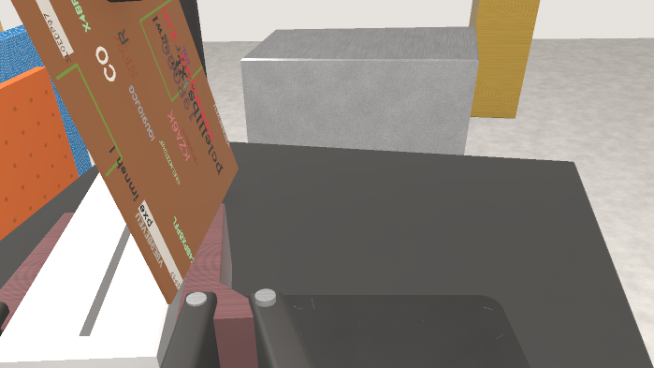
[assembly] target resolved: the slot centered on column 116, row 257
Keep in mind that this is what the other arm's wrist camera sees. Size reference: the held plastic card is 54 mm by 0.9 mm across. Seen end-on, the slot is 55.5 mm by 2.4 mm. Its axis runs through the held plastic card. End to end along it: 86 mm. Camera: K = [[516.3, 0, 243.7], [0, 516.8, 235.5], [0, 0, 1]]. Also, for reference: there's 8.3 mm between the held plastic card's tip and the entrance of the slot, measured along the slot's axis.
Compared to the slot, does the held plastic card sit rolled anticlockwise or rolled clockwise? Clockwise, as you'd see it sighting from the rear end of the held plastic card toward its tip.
clockwise

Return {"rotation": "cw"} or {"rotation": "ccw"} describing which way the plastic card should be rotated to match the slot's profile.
{"rotation": "ccw"}

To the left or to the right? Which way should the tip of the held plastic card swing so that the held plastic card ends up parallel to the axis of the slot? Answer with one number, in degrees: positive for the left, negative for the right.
12

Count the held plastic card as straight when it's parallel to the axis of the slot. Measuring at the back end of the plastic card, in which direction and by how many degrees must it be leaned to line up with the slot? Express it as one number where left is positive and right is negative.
-12°

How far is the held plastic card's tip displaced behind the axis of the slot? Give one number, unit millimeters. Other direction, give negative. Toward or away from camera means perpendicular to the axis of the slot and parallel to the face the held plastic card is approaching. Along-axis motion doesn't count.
-7.5
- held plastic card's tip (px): (209, 225)
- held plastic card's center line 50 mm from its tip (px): (119, 8)
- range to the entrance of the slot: 13.3 cm
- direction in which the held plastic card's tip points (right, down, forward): [0.30, 0.80, 0.52]
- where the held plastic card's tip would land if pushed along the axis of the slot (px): (213, 254)
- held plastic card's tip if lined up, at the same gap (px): (108, 229)
